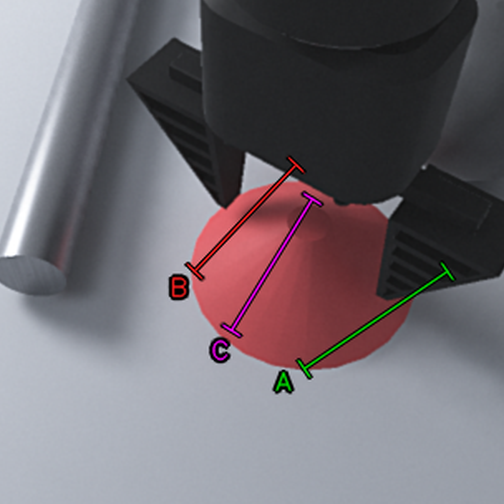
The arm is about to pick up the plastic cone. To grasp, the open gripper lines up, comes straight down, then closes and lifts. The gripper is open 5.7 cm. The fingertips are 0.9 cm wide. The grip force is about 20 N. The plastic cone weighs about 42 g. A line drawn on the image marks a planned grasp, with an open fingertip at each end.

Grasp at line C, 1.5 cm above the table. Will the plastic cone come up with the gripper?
No
